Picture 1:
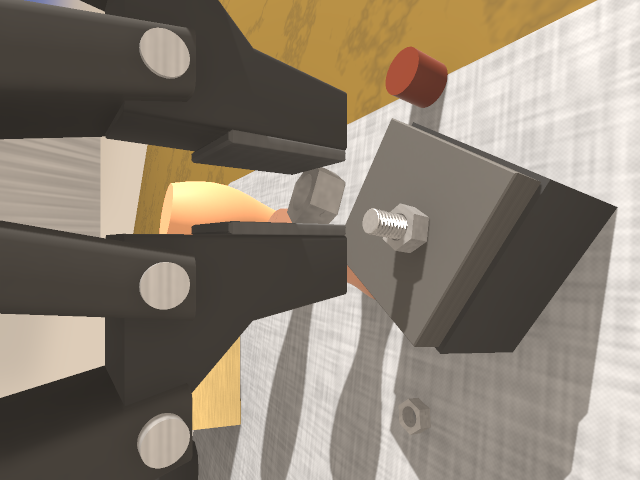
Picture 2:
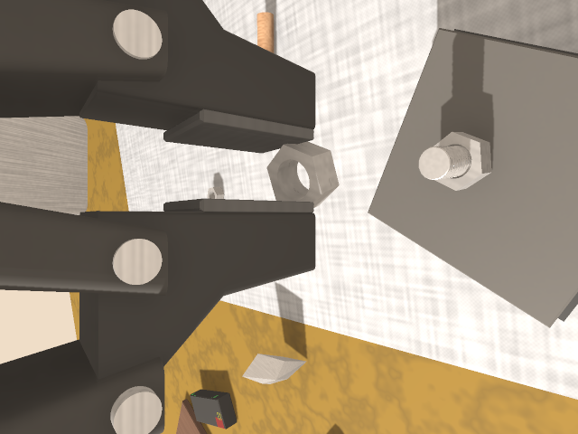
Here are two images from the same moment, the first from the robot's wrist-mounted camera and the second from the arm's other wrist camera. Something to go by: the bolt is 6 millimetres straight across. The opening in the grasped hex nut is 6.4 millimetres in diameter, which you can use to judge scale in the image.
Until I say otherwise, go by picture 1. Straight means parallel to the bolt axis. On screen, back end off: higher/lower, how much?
Higher, 9°
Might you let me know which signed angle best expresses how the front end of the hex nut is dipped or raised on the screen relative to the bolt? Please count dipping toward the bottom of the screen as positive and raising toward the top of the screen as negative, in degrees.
+9°
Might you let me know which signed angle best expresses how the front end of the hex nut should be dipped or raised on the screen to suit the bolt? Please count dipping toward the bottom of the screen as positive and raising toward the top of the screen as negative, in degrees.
-9°
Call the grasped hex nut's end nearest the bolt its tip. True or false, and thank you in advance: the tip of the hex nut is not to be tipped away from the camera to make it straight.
False
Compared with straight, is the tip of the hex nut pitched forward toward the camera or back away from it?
The tip is pitched forward toward the camera.
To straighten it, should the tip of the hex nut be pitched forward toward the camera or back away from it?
The tip should be pitched back away from the camera.
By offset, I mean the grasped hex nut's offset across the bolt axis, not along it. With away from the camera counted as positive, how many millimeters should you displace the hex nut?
11.5 mm
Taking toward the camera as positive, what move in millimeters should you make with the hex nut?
-11.5 mm
